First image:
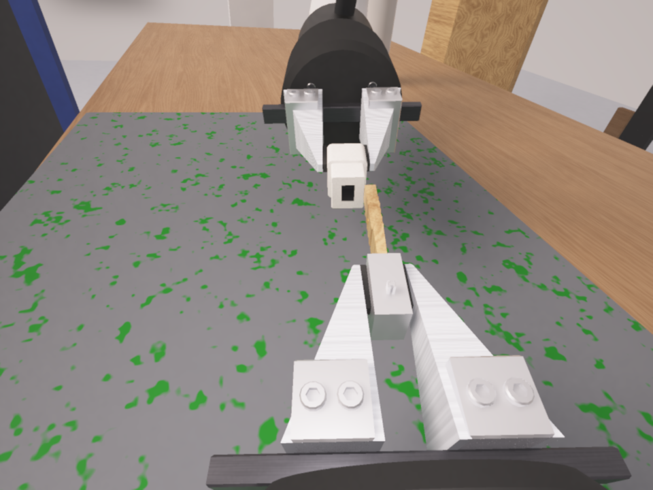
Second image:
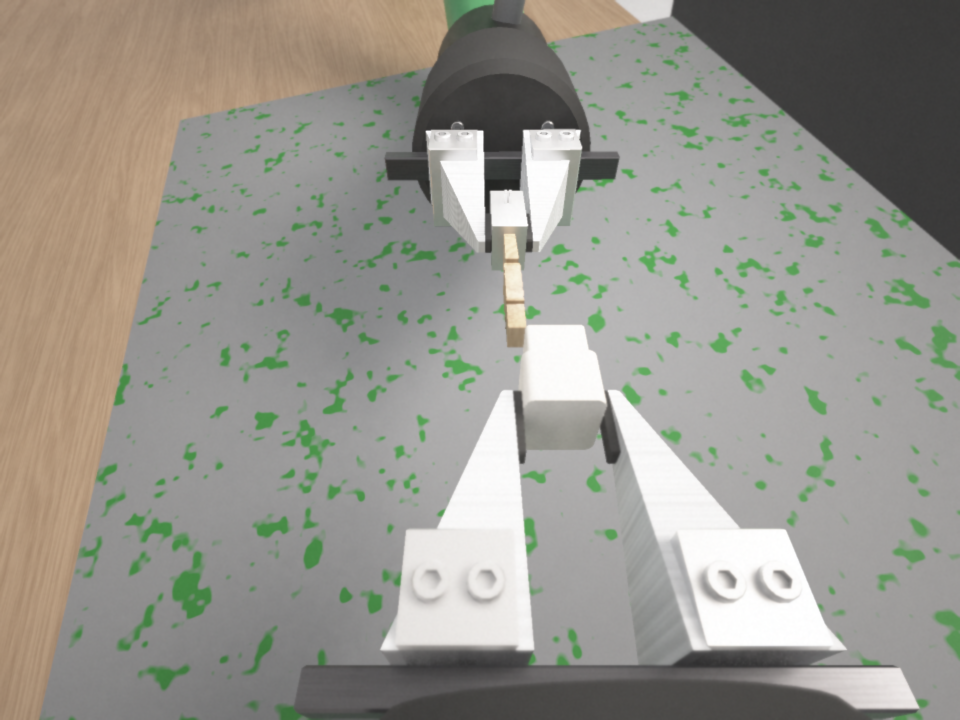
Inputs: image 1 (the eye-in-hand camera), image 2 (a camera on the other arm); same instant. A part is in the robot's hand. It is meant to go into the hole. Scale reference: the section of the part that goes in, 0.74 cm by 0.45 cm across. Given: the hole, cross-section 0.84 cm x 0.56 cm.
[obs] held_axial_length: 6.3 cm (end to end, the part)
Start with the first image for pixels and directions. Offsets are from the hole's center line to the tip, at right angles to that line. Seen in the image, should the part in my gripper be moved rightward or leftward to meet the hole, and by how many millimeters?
Leftward, 9.1 mm
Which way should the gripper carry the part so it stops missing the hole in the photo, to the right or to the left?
It should carry it to the left.
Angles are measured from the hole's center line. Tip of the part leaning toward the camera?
Yes
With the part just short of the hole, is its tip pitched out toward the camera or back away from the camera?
Out toward the camera
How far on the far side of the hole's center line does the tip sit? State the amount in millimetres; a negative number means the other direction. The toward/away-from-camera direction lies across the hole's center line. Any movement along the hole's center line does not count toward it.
-0.7
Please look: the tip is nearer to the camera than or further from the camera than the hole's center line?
Nearer
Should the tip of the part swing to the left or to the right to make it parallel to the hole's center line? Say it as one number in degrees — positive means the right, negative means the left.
0
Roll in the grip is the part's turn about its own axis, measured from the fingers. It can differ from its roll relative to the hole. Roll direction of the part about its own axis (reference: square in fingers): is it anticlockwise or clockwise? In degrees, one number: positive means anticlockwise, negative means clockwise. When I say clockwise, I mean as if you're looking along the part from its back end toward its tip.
0
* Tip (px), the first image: (369, 191)
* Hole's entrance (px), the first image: (347, 193)
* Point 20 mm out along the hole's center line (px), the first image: (350, 224)
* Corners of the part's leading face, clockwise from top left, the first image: (364, 184), (375, 184), (373, 198), (363, 198)
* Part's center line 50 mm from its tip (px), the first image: (384, 291)
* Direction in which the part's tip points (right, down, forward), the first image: [-0.01, -0.75, 0.66]
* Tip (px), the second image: (516, 337)
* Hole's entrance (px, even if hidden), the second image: (551, 348)
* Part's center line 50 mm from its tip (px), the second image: (507, 233)
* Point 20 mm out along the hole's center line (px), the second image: (544, 296)
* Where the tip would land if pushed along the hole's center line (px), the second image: (516, 342)
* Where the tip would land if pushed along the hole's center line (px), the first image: (369, 189)
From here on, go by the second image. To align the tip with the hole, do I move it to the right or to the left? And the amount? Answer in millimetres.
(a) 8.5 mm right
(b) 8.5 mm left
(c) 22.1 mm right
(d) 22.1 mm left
a
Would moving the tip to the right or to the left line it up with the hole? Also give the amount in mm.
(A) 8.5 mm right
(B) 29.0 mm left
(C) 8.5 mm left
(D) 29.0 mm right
A
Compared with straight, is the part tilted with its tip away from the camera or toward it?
It's tilted with its tip toward the camera.
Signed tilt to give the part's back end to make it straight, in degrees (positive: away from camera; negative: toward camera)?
-3°
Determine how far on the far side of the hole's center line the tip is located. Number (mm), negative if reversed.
-3.4
